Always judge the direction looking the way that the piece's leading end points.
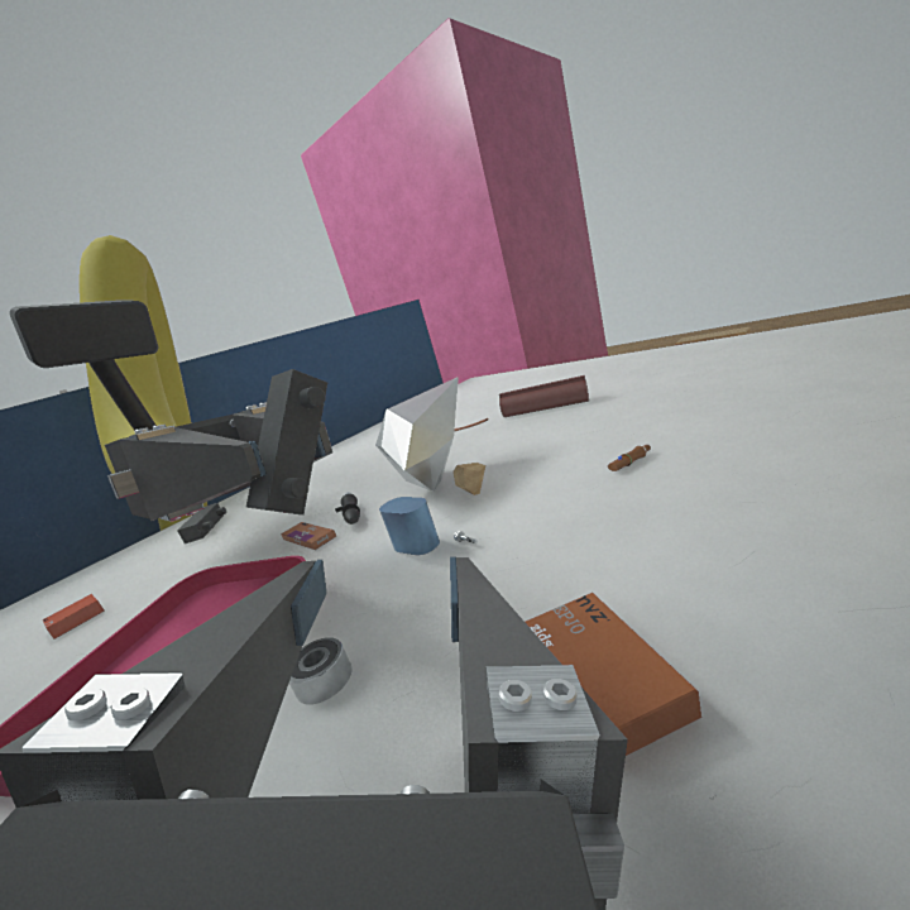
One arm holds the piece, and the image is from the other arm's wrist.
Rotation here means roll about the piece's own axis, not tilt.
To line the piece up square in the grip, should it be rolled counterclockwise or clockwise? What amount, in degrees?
29.3° clockwise
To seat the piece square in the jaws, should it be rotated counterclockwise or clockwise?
clockwise
